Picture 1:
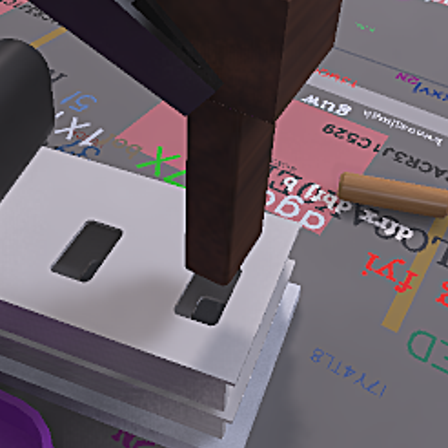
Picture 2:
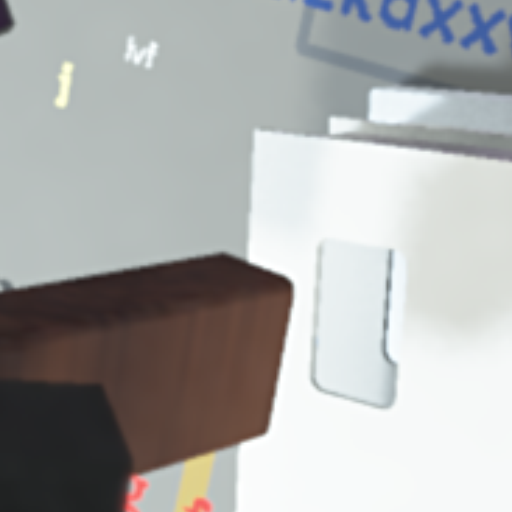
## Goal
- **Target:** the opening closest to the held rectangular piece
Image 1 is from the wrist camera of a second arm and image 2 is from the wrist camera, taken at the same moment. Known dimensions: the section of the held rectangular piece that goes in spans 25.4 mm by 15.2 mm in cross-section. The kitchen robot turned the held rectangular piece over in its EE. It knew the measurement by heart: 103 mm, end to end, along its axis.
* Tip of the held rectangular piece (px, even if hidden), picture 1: (224, 249)
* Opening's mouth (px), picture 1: (208, 289)
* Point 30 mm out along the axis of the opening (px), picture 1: (210, 227)
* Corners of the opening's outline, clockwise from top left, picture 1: (202, 255), (243, 268), (215, 327), (171, 312)
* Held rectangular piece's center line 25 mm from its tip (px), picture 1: (228, 194)
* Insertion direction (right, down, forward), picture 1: [-0.08, 0.79, 0.60]
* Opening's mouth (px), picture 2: (355, 323)
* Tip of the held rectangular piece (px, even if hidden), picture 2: (244, 343)
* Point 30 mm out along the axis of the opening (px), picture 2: (237, 362)
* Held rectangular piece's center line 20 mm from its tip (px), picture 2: (154, 365)
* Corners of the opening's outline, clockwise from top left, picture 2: (317, 235), (407, 251), (395, 413), (308, 388)
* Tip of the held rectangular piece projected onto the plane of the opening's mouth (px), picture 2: (328, 316)
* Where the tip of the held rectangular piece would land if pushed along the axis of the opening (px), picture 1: (222, 294)
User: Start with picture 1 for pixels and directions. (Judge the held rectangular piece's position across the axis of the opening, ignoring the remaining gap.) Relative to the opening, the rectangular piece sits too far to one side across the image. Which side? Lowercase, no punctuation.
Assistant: right
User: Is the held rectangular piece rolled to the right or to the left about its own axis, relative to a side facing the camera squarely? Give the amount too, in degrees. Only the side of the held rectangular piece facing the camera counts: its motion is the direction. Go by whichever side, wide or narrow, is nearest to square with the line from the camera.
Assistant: 25° left
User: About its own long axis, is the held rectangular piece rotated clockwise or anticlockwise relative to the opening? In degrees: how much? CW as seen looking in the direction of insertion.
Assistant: 7° clockwise
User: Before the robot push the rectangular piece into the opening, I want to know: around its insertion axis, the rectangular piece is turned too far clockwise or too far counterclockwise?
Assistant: Too far clockwise
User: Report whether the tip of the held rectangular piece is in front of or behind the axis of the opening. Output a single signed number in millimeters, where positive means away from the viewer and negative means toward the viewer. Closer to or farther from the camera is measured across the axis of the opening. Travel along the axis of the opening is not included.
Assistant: -2
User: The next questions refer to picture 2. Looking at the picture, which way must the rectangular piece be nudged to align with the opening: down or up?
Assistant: Down
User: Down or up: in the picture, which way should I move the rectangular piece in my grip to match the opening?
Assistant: down
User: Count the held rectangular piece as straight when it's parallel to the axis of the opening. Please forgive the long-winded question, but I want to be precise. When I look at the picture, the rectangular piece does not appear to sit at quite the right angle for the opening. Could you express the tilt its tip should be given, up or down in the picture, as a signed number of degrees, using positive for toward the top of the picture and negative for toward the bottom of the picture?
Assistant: +3°
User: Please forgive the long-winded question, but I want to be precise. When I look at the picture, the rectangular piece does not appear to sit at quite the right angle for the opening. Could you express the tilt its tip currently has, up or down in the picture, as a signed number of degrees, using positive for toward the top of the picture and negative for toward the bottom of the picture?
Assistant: -3°
